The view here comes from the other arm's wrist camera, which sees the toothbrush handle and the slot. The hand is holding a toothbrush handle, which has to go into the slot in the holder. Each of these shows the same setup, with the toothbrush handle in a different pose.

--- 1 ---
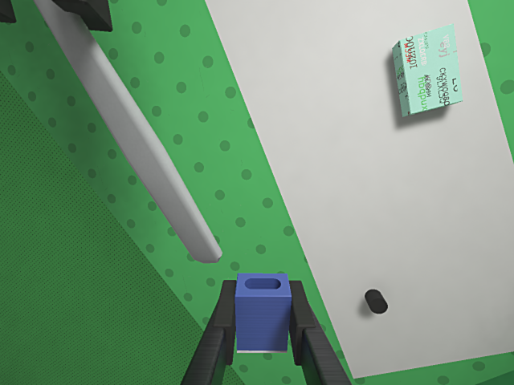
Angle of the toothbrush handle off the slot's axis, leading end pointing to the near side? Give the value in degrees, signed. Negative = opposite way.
-10
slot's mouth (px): (262, 283)
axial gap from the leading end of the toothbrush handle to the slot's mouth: 9 mm

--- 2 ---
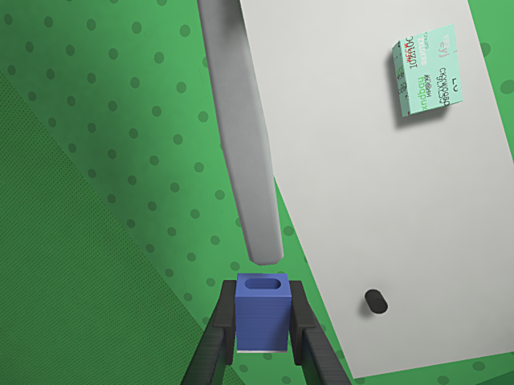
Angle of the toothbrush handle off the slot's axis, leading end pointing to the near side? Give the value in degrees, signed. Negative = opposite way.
-11
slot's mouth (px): (262, 283)
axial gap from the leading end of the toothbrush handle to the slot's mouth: 13 mm

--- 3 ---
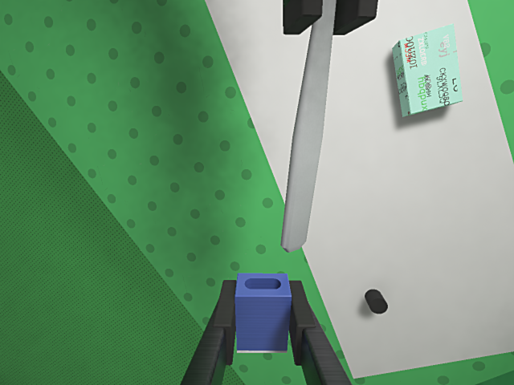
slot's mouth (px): (262, 283)
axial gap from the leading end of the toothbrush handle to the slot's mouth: 9 mm

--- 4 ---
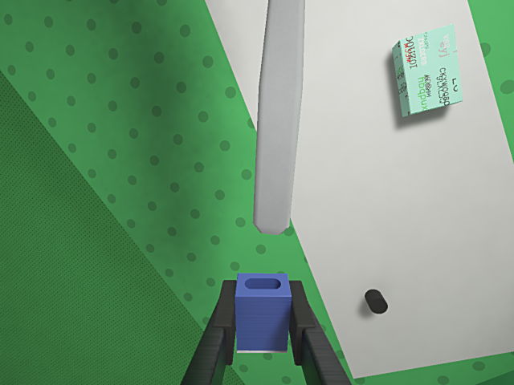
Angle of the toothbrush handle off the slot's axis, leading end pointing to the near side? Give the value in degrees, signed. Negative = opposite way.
4
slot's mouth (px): (262, 283)
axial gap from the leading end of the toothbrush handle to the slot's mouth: 28 mm

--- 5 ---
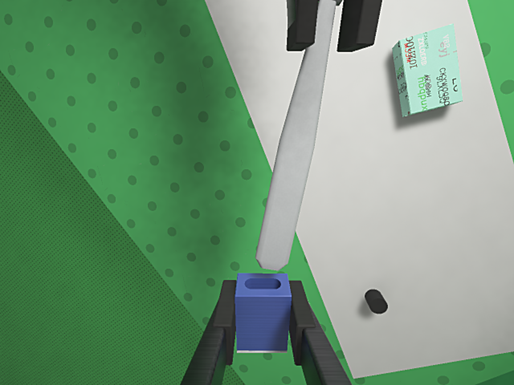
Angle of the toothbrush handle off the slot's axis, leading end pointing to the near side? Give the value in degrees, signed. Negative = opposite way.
14
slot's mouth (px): (262, 283)
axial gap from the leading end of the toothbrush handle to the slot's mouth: 9 mm

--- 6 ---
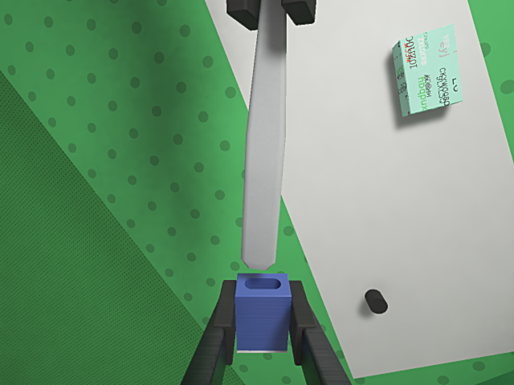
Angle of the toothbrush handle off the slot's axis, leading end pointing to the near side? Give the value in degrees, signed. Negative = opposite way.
7
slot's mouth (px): (262, 283)
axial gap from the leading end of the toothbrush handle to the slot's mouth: 11 mm

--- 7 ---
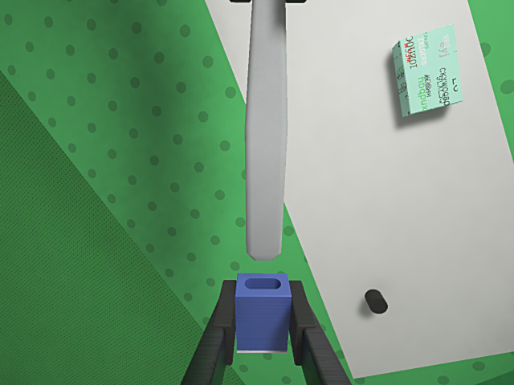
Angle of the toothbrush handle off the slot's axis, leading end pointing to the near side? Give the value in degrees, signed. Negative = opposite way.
0
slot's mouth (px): (262, 283)
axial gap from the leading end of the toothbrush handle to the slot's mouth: 15 mm

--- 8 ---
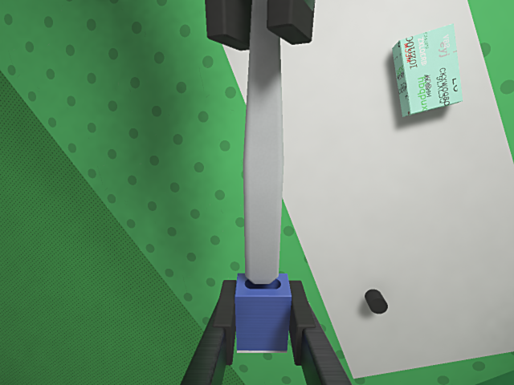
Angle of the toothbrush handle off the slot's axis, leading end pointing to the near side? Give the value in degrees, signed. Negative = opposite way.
0
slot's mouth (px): (262, 283)
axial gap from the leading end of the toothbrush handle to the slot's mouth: 1 mm
